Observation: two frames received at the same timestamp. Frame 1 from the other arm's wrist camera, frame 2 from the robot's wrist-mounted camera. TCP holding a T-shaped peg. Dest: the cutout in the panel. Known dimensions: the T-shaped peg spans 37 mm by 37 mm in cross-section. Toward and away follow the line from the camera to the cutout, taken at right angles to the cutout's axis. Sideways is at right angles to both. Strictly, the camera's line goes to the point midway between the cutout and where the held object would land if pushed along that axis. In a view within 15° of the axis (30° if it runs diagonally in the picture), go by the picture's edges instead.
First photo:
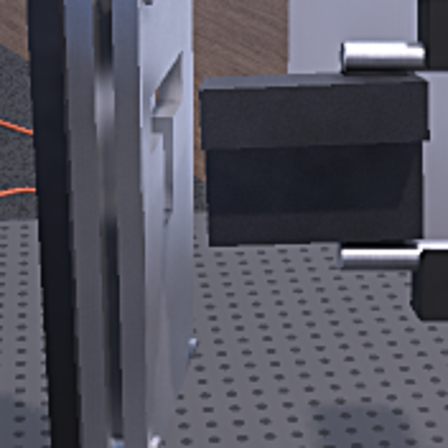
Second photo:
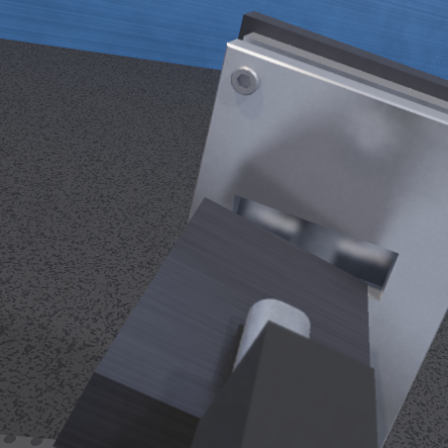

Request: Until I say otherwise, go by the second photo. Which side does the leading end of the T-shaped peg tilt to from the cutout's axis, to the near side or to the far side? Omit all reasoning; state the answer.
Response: far side

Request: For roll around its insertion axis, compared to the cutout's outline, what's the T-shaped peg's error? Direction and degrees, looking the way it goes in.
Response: Clockwise 14°

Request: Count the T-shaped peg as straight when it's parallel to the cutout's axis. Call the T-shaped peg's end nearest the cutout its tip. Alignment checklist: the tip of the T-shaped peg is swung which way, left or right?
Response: left

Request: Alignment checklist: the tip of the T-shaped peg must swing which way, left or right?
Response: right
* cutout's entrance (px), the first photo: (168, 147)
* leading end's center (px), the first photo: (206, 163)
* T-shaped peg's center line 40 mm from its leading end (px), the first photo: (379, 157)
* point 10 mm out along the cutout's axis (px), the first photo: (209, 150)
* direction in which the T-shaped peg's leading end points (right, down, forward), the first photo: [-0.99, 0.04, 0.13]
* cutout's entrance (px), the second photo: (294, 292)
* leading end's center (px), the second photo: (245, 308)
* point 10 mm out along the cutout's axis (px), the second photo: (282, 318)
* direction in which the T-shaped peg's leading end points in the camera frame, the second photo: [-0.01, -0.37, 0.93]
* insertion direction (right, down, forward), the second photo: [0.13, -0.37, 0.92]
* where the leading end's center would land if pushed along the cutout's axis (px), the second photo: (260, 281)
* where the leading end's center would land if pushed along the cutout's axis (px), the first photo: (161, 160)
